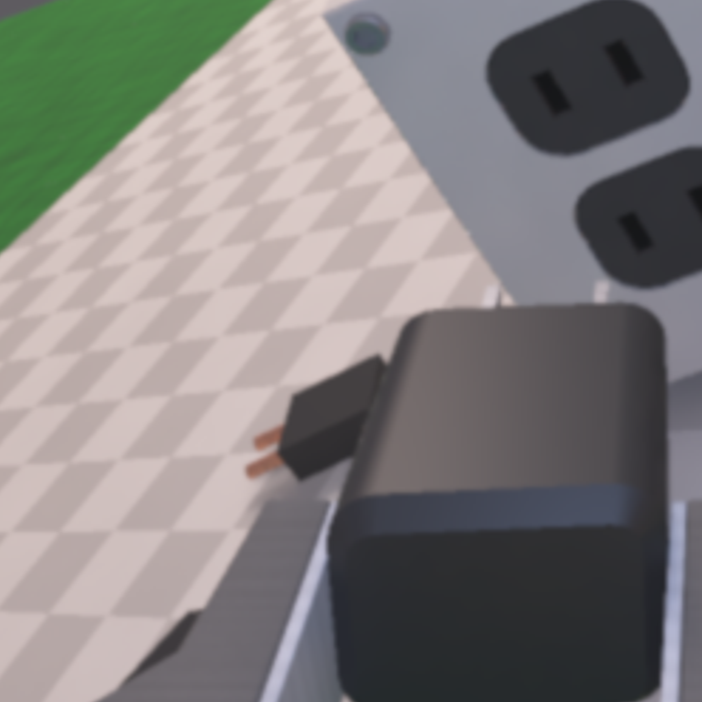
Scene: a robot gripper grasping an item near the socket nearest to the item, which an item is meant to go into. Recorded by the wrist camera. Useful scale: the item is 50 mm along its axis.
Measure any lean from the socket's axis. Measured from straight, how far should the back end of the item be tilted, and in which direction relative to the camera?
11°, away from the camera
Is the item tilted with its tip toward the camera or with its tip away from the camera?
It's tilted 11° with its tip away from the camera.
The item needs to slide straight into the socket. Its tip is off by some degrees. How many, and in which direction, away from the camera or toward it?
11 degrees, away from the camera.
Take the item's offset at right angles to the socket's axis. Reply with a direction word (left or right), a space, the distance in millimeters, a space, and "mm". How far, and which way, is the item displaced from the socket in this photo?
right 0.7 mm
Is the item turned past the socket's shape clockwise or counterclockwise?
clockwise
